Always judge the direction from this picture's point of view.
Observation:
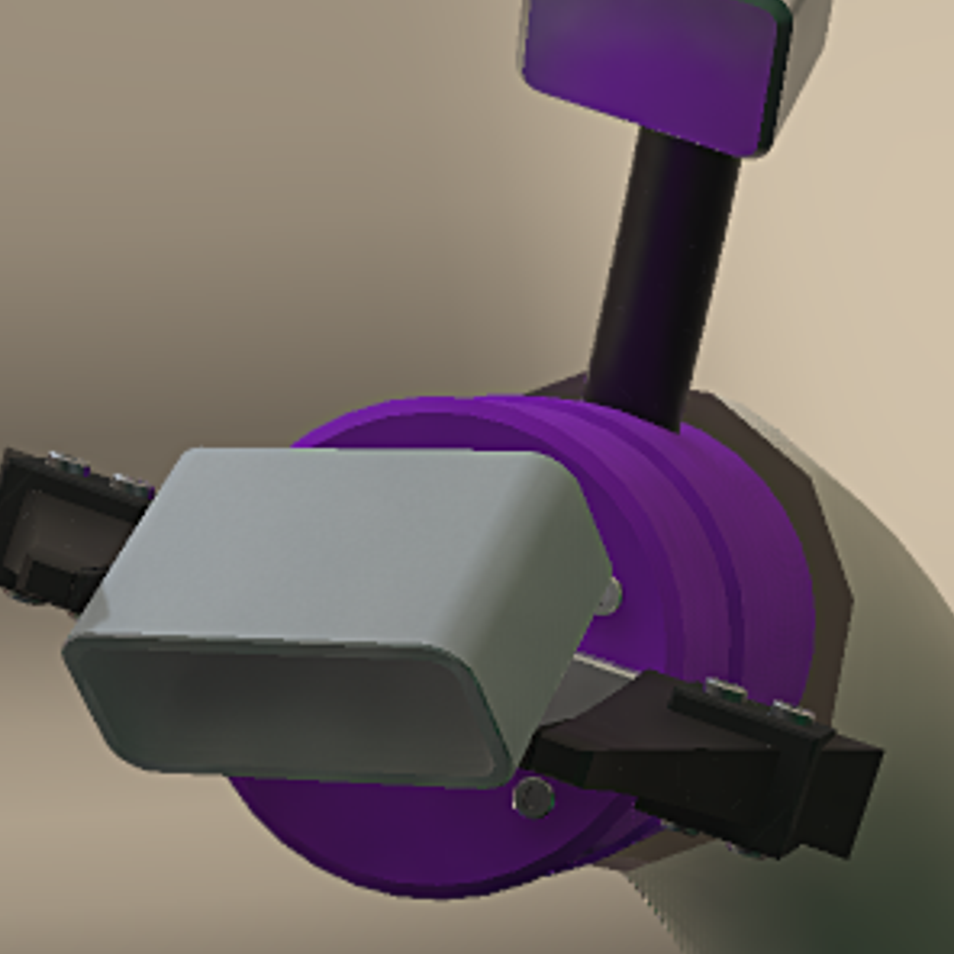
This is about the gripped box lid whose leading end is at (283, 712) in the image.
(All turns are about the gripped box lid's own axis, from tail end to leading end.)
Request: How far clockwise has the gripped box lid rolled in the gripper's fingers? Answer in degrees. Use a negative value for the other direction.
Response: -24
